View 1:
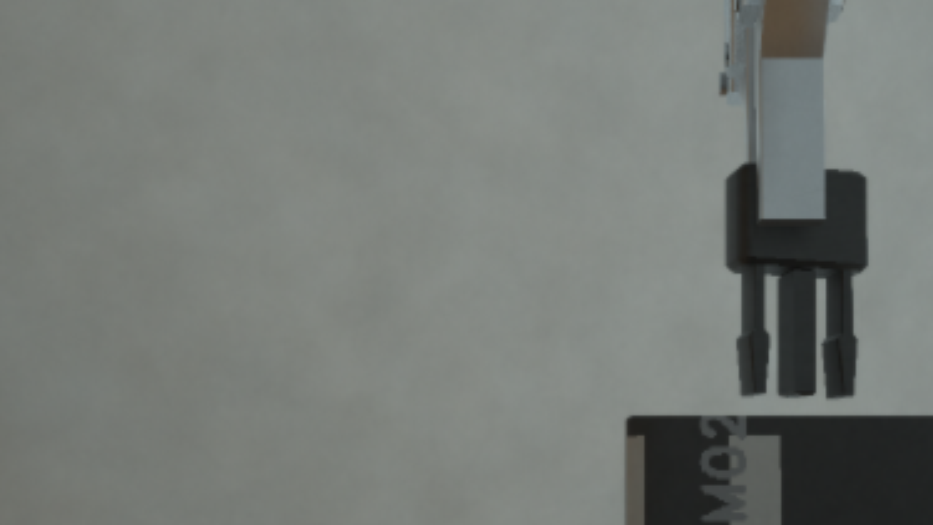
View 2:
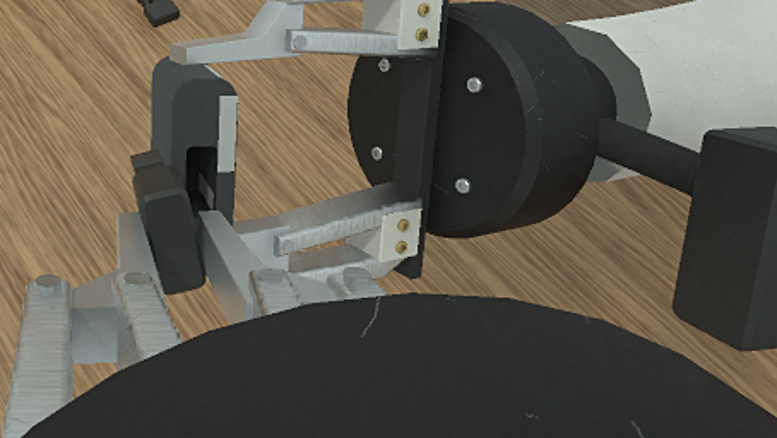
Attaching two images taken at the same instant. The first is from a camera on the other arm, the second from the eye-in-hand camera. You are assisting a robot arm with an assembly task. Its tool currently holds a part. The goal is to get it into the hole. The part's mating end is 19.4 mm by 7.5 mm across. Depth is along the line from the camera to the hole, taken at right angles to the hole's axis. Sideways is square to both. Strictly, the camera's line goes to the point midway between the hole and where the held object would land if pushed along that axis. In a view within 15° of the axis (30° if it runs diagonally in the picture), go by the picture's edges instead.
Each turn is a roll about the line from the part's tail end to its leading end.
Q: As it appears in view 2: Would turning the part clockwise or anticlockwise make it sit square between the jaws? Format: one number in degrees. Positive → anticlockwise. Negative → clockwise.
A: -13.3

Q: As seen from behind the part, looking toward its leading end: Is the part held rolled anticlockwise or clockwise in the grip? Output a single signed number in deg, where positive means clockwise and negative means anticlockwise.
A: -13.3
